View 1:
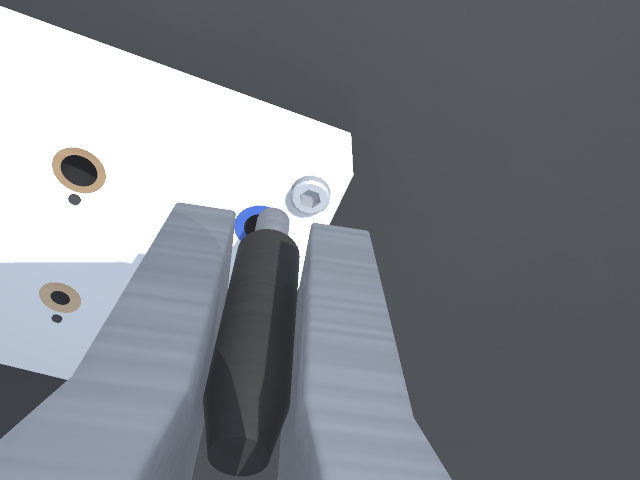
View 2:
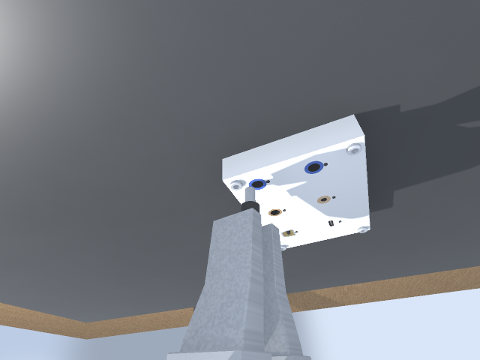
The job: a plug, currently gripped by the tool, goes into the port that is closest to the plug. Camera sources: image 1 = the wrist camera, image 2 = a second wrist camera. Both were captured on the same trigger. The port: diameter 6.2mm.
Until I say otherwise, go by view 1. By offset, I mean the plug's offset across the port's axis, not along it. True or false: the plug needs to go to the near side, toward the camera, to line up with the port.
False

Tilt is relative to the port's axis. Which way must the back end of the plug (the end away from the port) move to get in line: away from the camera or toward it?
Away from the camera

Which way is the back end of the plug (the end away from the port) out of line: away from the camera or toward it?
Toward it

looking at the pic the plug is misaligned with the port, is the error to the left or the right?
to the right

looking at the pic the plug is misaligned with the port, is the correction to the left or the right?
to the left
